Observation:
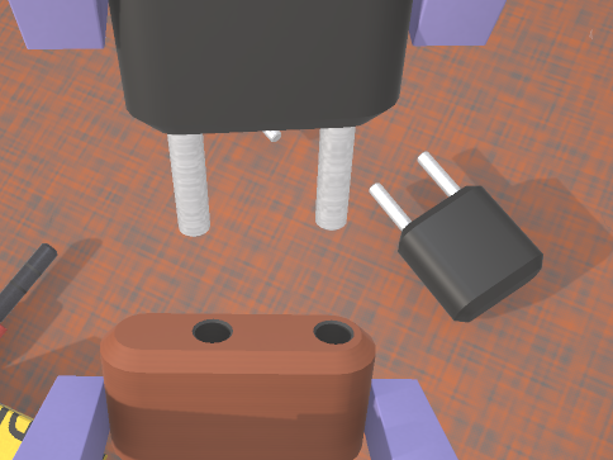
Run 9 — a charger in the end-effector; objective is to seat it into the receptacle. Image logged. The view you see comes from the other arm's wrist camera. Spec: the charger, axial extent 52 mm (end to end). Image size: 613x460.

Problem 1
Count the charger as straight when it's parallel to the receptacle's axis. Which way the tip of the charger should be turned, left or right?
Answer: It should be turned to the left.

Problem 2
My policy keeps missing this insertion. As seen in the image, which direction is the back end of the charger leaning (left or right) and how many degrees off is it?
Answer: Left, 1.9 degrees

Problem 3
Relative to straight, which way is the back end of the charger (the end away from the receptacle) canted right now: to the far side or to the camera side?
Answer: Camera side

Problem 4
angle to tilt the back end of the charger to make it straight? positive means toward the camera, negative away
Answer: -11.5°

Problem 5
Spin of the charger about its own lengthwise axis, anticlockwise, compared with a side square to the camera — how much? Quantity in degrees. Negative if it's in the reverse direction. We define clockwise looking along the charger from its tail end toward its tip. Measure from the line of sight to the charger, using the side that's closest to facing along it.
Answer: 2.7

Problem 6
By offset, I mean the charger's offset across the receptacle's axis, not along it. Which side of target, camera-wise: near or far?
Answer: Near.

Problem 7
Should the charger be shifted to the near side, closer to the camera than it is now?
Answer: No

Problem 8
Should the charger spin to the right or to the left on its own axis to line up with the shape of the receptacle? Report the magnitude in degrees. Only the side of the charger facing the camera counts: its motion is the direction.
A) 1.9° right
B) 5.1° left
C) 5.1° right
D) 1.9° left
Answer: D

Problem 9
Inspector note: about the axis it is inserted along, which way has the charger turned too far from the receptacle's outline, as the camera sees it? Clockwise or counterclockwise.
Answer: counterclockwise

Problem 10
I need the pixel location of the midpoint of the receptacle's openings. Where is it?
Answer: (273, 331)

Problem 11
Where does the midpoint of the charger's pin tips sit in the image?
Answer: (262, 225)

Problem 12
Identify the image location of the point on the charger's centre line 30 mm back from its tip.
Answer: (259, 10)

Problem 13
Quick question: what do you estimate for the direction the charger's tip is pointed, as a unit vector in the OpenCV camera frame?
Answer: [0.03, 0.70, 0.71]

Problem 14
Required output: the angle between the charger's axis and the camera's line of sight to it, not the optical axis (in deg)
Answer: 51.1°

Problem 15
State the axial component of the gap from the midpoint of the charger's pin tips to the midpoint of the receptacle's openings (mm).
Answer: 19 mm

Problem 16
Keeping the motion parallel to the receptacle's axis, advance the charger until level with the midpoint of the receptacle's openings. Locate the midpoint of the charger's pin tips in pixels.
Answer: (259, 337)

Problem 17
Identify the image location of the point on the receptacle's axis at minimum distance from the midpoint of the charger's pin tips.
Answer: (278, 221)

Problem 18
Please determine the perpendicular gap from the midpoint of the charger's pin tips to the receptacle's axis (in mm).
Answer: 3 mm
